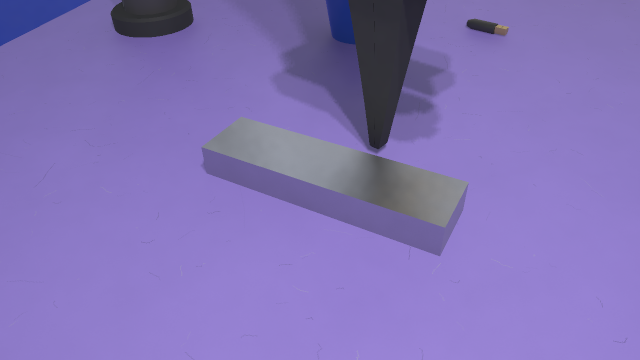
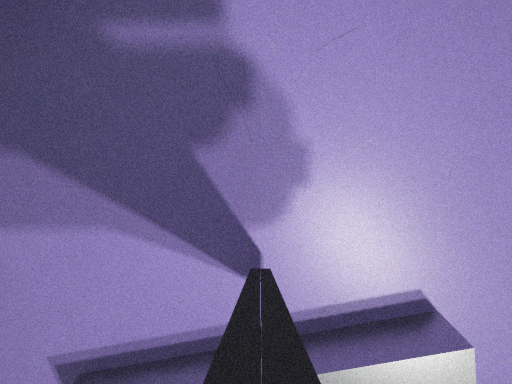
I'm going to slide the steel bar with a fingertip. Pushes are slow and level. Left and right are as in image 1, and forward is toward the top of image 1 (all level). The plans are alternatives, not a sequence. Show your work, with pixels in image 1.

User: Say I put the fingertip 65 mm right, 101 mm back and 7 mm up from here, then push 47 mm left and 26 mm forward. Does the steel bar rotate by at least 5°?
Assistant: Center of mass: [327, 177]
Path: [513, 234] to [421, 205]
The line of the push goes through the center of mass.
That leaves almost no lever to turn it.
Answer: No

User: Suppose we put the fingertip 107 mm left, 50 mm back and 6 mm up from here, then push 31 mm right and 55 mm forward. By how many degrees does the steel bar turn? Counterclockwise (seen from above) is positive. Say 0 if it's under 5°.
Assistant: Center of mass: [327, 177]
Path: [219, 184] to [274, 136]
Looking along the push, its line passes 58 mm left of the center of mass.
Pushing on the left turns it clockwise.
Answer: -29

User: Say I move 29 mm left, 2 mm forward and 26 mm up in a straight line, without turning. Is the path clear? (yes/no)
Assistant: Path of the gripper's tip: [378, 145] to [338, 112]
Height above the table: 6 mm to 32 mm
Nothing is in the way.
Answer: yes

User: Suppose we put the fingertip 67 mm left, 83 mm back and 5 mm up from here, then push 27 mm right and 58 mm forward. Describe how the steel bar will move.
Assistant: Center of mass: [327, 177]
Path: [277, 218] to [323, 160]
Looking along the push, its line passes 11 mm left of the center of mass.
Pushing on the left turns it clockwise.
Answer: It slides, and turns clockwise by about 25° (seen from above).

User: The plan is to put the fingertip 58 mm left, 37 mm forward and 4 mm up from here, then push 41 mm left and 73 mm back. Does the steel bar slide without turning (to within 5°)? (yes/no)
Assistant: Center of mass: [327, 177]
Path: [299, 115] to [234, 173]
Looking along the push, its line passes 57 mm right of the center of mass.
Pushing on the right turns it counterclockwise.
Answer: no
